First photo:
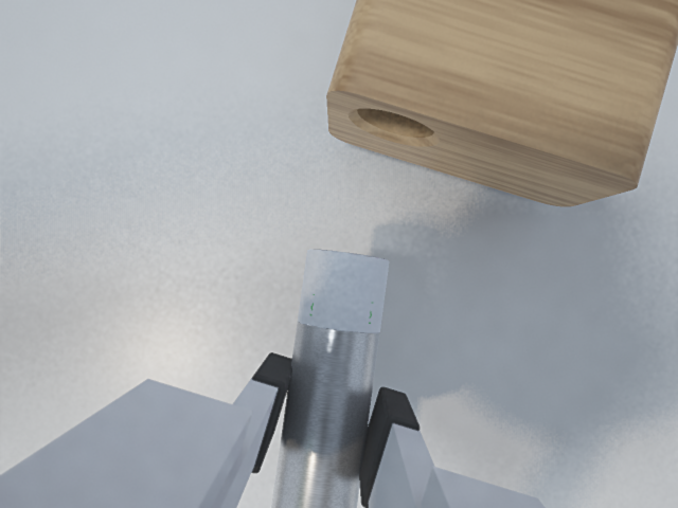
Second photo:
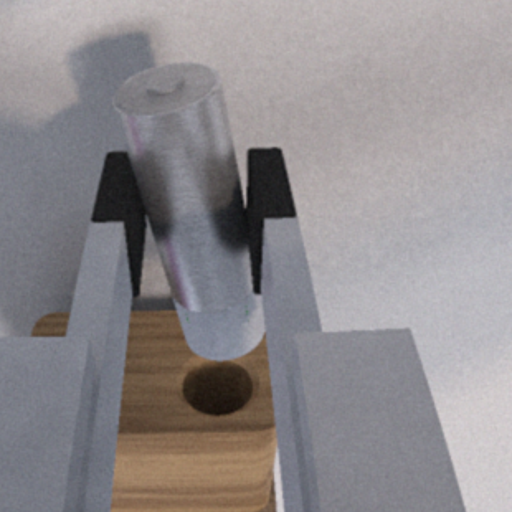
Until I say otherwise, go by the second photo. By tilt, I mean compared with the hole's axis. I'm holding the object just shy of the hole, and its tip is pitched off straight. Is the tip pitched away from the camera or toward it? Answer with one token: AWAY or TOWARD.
AWAY

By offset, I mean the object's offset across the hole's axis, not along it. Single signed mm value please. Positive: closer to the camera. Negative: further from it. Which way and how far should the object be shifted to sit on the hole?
-11.0

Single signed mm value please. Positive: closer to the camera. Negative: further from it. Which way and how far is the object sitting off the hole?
11.0

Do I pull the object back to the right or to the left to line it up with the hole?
left

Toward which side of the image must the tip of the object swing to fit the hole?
Left

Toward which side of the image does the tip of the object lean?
Right
